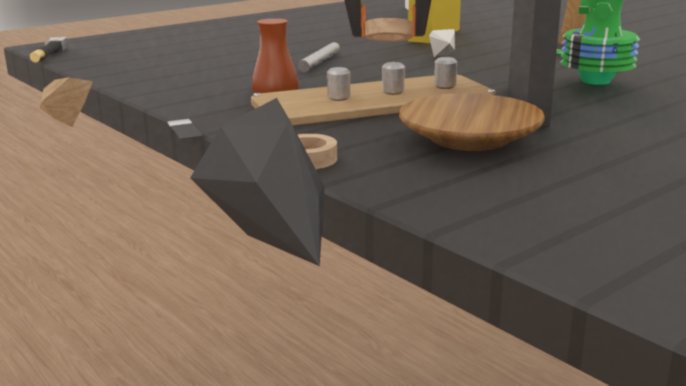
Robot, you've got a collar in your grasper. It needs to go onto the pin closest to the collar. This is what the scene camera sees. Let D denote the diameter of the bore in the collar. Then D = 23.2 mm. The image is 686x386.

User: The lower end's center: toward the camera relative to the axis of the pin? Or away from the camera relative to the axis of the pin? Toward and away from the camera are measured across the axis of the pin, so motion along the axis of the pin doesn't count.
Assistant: Away

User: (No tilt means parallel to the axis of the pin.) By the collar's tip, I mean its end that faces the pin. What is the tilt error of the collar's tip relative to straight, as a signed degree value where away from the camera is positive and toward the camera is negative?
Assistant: -21°

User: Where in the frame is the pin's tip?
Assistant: (393, 64)

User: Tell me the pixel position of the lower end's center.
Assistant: (388, 37)

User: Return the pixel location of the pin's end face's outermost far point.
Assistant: (393, 62)

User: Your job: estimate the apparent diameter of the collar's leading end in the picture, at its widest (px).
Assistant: 48 px

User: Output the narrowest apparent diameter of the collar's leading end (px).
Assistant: 9 px

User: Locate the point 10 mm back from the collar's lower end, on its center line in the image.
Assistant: (389, 23)

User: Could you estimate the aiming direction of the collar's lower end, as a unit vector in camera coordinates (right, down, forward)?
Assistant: [-0.02, 1.00, 0.02]

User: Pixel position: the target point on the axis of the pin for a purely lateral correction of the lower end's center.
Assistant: (393, 39)

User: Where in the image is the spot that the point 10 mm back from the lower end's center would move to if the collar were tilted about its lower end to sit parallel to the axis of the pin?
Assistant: (388, 23)

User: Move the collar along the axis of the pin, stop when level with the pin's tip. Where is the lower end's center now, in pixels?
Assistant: (388, 60)
